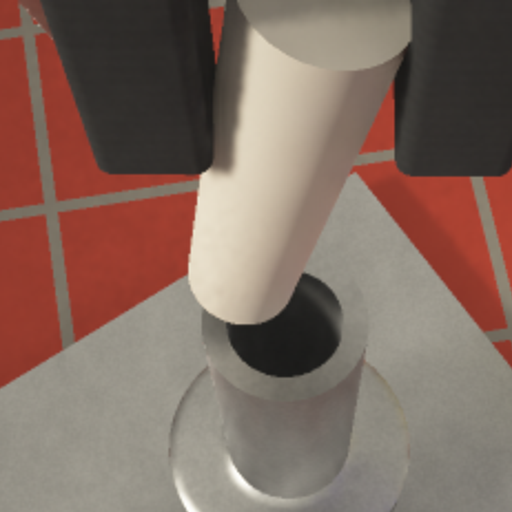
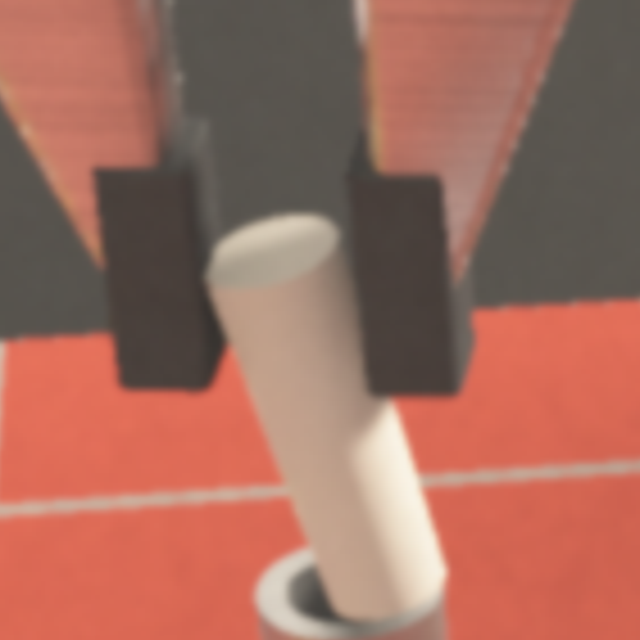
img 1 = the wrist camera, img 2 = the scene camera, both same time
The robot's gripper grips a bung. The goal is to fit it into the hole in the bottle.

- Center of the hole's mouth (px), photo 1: x=285, y=322
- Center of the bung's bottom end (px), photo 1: x=241, y=276
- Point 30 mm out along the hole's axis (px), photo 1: x=280, y=176
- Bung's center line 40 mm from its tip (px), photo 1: x=316, y=25
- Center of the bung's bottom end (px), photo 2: x=388, y=586
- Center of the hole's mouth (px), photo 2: x=349, y=589
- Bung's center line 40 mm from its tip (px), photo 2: x=281, y=282
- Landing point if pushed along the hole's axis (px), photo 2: x=390, y=612
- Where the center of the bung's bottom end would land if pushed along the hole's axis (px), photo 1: x=243, y=289
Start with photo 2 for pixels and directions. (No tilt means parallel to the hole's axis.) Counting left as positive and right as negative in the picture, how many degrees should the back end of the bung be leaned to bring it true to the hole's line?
-12.0°
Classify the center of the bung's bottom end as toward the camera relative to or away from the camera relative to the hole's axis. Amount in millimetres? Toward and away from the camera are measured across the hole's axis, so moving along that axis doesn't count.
Toward, 5.4 mm
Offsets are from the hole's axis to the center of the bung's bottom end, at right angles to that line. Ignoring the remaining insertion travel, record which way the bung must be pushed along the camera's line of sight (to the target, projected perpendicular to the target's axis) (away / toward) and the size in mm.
Away, 5.4 mm
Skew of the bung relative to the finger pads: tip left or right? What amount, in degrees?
Right, 12.0°
